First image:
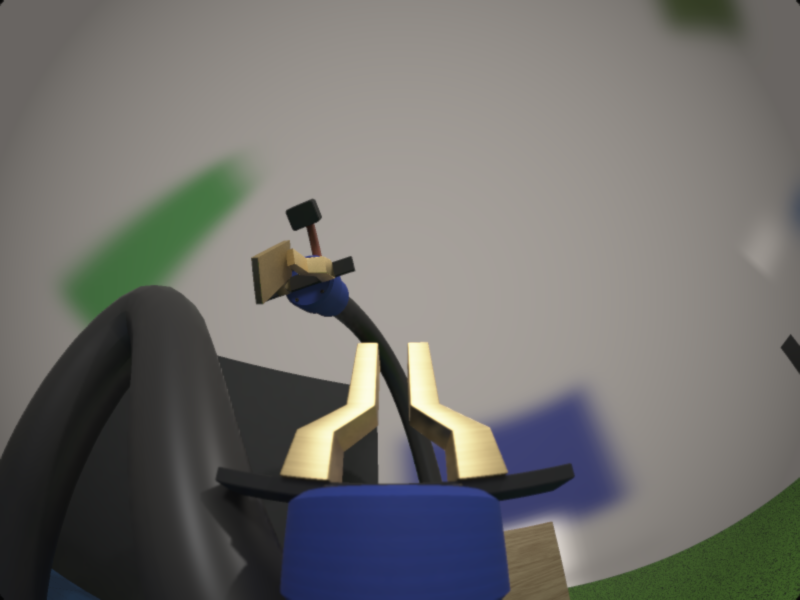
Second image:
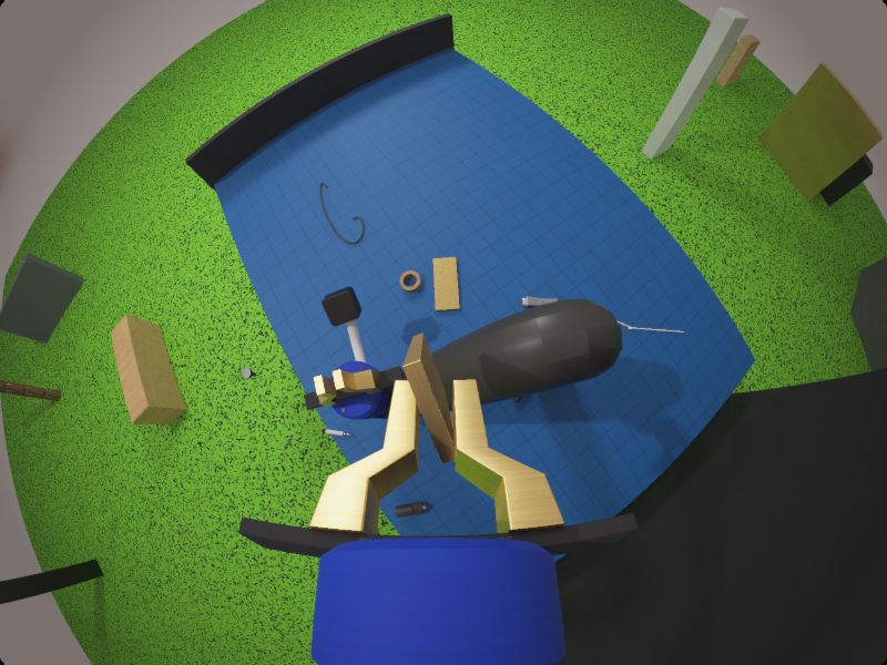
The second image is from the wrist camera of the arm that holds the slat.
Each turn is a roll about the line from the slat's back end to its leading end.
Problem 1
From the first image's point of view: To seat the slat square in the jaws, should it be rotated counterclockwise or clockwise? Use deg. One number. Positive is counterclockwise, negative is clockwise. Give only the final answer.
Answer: +19
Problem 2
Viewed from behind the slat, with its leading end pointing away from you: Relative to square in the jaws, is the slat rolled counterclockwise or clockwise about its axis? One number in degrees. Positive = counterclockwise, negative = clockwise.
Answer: +19
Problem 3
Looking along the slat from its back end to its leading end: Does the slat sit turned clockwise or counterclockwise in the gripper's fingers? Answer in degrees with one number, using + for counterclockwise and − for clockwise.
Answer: +19
